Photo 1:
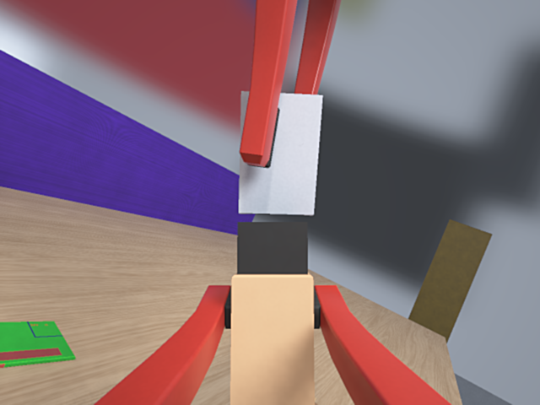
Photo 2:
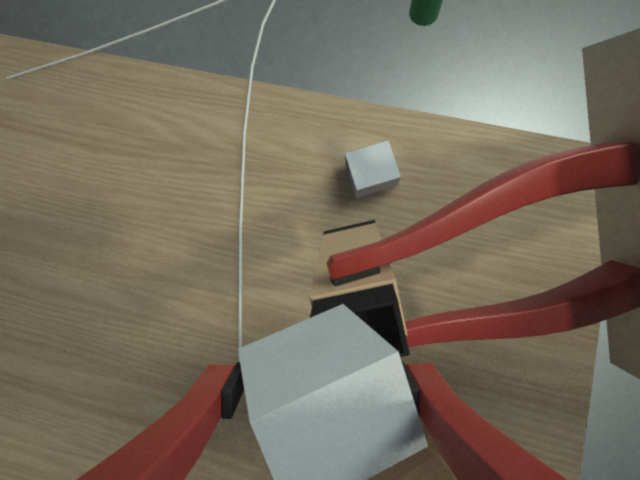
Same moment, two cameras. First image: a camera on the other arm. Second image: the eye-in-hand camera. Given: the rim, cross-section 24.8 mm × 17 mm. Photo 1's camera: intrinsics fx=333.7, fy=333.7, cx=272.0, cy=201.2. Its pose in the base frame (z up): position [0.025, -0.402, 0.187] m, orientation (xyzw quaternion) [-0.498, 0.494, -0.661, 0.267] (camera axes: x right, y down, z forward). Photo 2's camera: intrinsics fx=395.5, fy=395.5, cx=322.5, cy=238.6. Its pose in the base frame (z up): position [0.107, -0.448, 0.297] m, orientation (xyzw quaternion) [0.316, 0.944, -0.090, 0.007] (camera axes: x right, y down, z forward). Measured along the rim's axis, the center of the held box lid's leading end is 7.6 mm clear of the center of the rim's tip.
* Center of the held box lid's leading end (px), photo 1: (273, 202)
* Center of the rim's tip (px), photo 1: (272, 223)
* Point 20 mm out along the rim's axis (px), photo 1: (272, 153)
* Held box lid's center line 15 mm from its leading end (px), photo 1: (275, 156)
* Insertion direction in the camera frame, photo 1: [0.00, 0.99, -0.10]
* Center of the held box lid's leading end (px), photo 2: (305, 361)
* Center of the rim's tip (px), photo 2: (360, 336)
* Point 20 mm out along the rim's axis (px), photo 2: (363, 379)
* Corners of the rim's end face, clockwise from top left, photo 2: (309, 318), (398, 299), (410, 355), (324, 371)
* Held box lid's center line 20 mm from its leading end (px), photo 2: (325, 399)
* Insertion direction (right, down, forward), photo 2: [0.06, -0.25, 0.97]
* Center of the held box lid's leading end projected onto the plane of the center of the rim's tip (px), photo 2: (307, 346)
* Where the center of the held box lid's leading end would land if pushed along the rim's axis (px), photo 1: (273, 225)
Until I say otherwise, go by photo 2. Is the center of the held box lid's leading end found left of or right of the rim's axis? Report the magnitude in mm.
14.4 mm left
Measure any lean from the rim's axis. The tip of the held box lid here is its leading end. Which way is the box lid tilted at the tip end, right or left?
Left
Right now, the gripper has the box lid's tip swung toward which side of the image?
Left
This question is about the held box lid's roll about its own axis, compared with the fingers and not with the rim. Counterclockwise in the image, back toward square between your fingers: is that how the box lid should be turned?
No
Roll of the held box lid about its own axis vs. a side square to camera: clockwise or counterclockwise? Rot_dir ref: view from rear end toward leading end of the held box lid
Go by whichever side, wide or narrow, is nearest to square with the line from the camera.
Clockwise
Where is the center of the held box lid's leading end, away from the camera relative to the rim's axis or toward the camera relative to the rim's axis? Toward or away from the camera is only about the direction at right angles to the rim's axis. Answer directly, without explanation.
Away
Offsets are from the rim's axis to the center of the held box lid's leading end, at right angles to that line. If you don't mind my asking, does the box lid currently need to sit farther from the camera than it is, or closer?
closer
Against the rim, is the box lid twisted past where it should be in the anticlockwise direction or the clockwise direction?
anticlockwise
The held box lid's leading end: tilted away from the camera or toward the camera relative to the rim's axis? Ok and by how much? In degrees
8° away
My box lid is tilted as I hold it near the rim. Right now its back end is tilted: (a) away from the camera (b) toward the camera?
b
